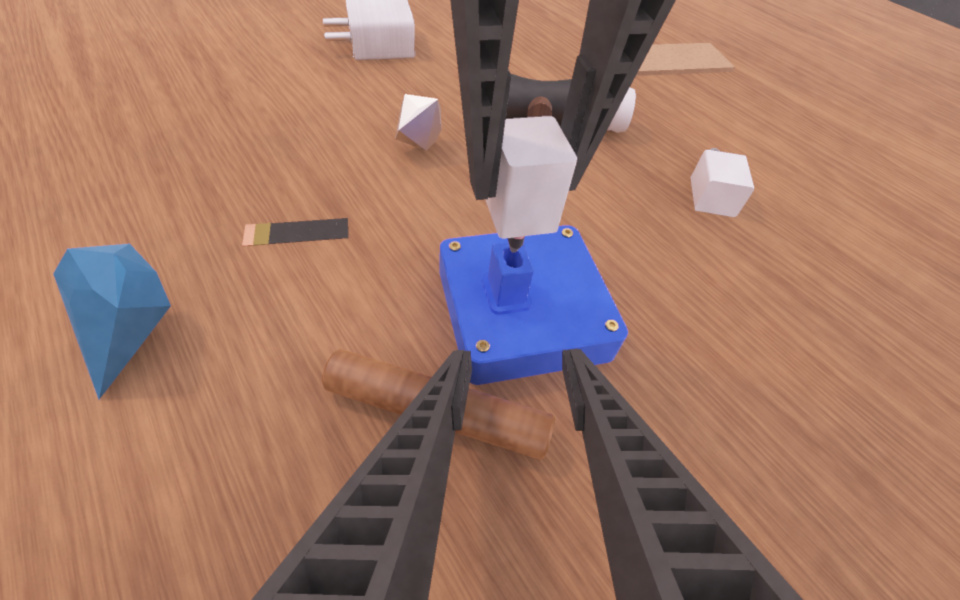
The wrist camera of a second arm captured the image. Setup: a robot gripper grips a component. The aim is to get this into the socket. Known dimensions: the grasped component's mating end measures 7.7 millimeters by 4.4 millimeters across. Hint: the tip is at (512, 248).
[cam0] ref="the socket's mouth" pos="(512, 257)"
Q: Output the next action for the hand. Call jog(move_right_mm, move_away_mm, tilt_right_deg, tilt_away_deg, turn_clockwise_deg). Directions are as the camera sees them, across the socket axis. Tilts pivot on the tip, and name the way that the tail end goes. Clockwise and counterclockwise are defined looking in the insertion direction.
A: jog(0.4, 0.2, 0, 0, 0)
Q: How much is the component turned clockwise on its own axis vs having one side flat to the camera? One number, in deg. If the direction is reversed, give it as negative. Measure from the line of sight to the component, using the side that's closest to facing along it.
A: -23.1
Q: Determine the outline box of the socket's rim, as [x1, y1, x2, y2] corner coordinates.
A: [502, 247, 522, 267]
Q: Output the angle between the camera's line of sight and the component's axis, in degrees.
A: 44.8°
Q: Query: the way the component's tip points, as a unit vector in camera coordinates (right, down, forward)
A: [-0.06, 0.60, 0.80]
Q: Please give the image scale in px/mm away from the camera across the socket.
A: 2.3
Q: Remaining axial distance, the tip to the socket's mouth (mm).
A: 3.8 mm
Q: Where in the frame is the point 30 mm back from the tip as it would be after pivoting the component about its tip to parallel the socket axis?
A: (527, 168)
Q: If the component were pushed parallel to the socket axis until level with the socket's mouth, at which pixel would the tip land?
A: (511, 257)
